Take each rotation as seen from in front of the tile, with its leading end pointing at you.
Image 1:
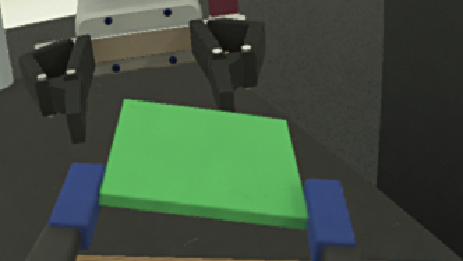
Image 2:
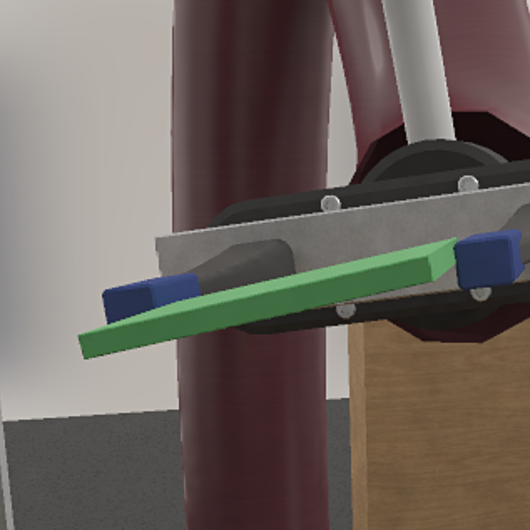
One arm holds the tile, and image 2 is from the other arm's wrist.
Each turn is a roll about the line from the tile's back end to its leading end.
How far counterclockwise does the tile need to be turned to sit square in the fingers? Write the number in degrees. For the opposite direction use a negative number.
-5
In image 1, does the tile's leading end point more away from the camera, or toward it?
away
